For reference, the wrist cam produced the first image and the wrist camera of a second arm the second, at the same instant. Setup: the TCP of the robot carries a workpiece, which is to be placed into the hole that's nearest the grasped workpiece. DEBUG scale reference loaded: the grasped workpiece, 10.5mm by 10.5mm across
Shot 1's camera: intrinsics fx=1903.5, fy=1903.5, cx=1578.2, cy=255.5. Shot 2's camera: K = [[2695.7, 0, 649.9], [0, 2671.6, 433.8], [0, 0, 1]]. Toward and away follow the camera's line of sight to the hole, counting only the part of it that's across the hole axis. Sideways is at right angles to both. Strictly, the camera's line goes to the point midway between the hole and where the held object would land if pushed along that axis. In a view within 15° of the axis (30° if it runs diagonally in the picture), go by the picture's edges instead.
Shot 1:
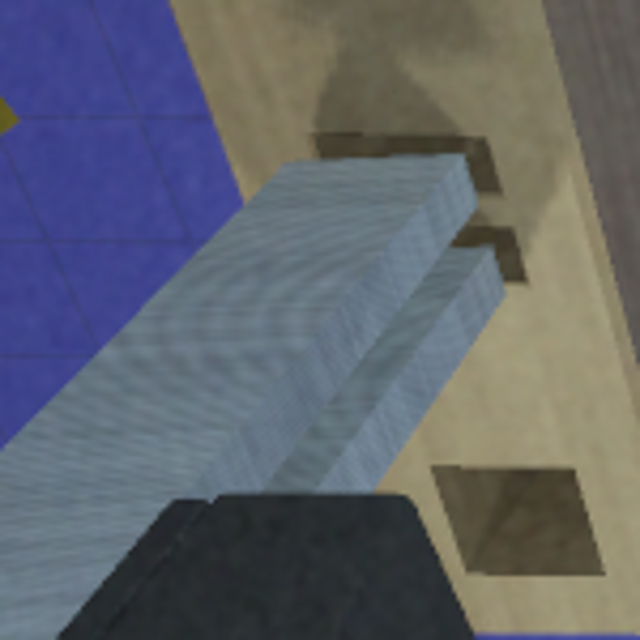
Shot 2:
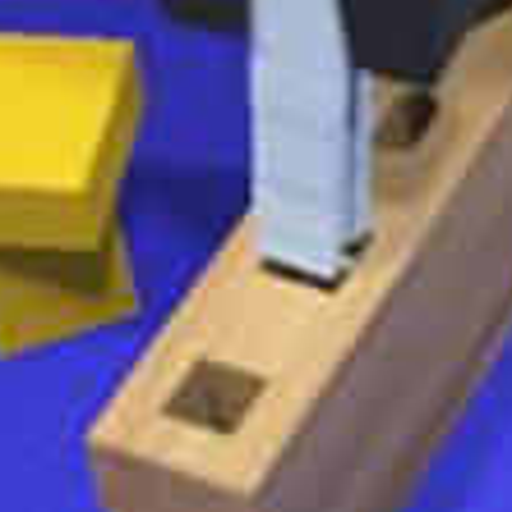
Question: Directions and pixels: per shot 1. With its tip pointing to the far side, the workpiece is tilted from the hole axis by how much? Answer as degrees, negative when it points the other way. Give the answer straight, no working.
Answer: +6
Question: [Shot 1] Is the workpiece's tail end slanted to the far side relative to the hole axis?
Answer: No
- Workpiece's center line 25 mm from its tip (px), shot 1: (218, 451)
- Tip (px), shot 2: (312, 241)
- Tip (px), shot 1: (402, 226)
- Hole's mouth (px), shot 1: (420, 211)
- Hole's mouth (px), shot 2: (315, 252)
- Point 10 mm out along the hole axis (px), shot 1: (339, 293)
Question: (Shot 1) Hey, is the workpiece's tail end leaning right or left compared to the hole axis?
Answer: Right
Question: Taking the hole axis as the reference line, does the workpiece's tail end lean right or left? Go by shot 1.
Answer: Right
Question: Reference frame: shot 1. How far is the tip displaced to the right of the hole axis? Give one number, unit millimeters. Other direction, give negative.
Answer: 0
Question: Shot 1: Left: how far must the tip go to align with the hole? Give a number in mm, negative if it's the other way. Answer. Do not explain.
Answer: 0
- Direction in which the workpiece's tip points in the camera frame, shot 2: [-0.10, 0.62, 0.77]
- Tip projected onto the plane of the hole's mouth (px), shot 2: (313, 251)
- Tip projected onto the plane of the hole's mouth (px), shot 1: (417, 211)
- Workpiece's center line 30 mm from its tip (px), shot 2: (312, 68)
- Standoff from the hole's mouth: 2 mm
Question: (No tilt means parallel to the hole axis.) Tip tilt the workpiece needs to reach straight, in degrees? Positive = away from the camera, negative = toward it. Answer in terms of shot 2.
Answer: -2°
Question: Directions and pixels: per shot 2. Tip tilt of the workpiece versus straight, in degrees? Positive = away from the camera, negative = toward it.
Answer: +2°
